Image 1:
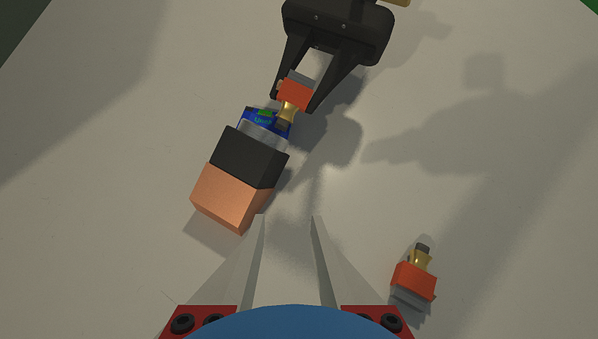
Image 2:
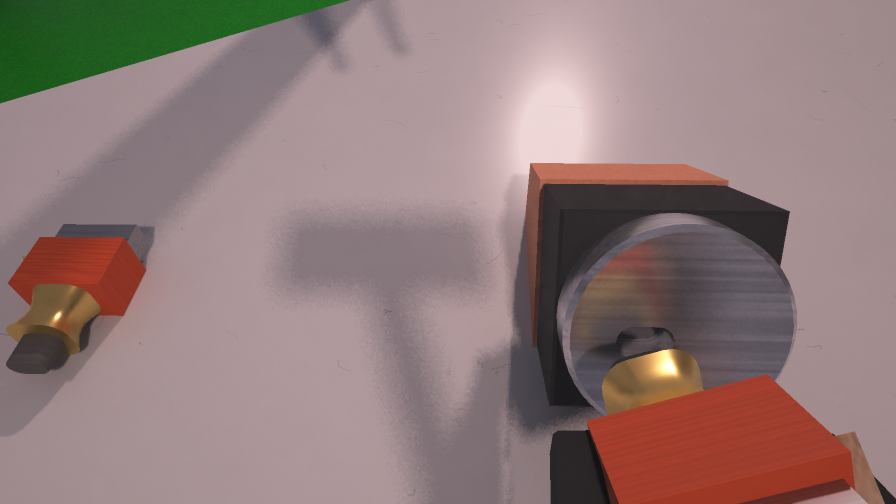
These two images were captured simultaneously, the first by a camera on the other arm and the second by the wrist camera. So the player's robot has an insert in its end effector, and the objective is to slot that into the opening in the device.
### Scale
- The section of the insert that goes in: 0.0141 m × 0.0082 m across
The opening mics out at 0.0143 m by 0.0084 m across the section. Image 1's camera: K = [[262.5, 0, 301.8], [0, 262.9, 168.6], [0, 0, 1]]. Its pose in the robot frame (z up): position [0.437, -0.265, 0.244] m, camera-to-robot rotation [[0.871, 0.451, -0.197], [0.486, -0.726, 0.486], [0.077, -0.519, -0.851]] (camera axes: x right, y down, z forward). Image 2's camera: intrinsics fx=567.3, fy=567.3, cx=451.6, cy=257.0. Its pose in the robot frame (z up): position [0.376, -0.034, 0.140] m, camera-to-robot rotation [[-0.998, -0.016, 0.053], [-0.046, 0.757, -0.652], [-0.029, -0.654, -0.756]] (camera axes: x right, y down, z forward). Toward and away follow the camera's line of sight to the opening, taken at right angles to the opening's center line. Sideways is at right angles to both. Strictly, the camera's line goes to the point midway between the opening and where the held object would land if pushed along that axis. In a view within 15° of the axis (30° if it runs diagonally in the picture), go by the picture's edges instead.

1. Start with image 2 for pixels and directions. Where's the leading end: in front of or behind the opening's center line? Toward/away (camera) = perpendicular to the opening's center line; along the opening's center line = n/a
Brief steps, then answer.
Image 2: leading end at (637, 368), opening at (645, 342)
Image 1: leading end at (280, 129), opening at (273, 133)
Let g be the gap along the axis, d the offset away from image 2's camera, and s the offset to the right in image 2
s ≈ -4.8 mm
In image 2 it looks 4.4 mm out along the axis: 0.49 g + 0.87 d + 0.03 s = 4.4
In image 1 it looks 7.0 mm out along the axis: 1.0 g - 0.02 d = 7.0
Solving: g = 7.0 mm, d = 1.3 mm
=> behind
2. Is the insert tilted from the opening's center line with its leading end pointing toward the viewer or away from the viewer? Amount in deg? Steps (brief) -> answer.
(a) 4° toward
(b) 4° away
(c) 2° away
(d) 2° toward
If it were straight, the insert would be seen about 31° from end-on
It's seen about 33° from end-on
Its back end leans 33 - 31 = 2° away from the viewer, so its leading end points toward the viewer
=> d
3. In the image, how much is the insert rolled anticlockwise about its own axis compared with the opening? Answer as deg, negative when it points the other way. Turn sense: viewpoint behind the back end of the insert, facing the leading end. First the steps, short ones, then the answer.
Across its leading end, its midline runs from (610, 375) to (664, 361)
Matched to the opening, that would run from (609, 368) to (664, 368)
So it's rolled about 17° anticlockwise
=> 17
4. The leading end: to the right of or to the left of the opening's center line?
left
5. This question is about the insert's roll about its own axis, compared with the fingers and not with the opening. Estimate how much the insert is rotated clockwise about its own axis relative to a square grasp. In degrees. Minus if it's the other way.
-17
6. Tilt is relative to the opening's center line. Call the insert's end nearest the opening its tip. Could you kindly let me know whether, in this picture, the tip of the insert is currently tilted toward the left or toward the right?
The tip is tilted toward the left.
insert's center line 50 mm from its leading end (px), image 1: (298, 87)
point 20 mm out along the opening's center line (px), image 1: (281, 116)
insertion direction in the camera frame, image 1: [-0.45, 0.89, 0.05]
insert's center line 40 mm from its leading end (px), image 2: (709, 480)
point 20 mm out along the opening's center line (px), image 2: (670, 382)
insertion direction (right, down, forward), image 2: [0.05, -0.28, 0.96]
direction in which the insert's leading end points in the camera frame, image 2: [0.00, -0.29, 0.96]
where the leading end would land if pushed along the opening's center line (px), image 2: (630, 355)
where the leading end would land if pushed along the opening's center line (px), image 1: (277, 135)
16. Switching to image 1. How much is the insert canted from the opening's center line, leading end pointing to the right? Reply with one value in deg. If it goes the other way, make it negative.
3
